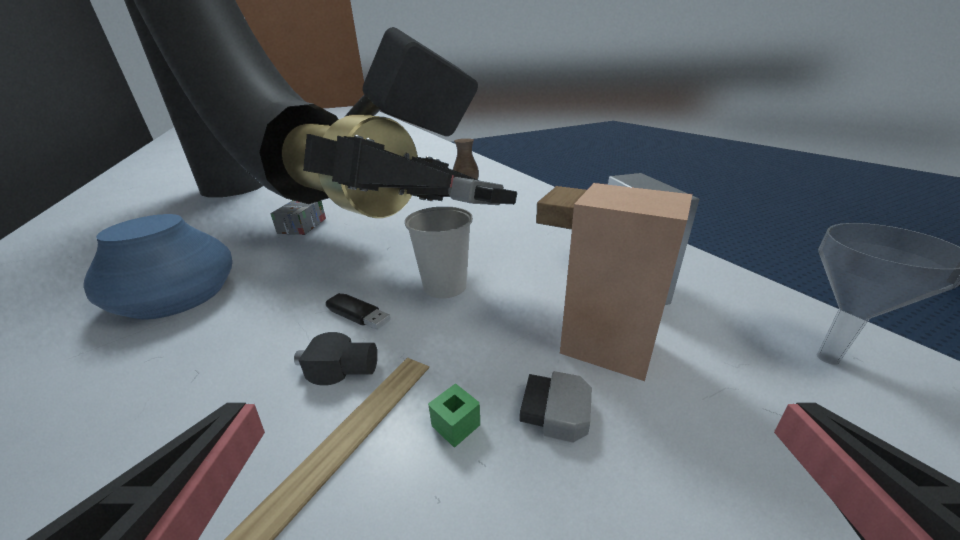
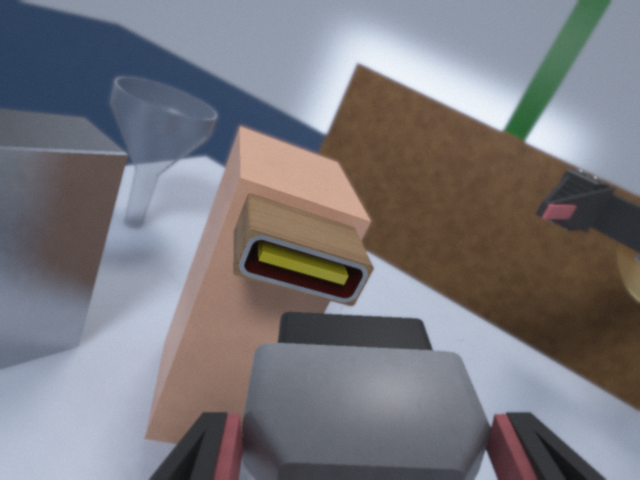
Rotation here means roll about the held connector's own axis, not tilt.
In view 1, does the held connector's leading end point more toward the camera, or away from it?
Toward

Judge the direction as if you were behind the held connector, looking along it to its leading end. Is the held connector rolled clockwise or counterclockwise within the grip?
Clockwise

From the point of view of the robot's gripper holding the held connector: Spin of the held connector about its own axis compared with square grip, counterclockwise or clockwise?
Clockwise

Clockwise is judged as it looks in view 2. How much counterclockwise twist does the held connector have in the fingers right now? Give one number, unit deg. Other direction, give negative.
-3.4

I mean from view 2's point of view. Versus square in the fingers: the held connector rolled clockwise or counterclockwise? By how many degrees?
Clockwise, 3.4 deg
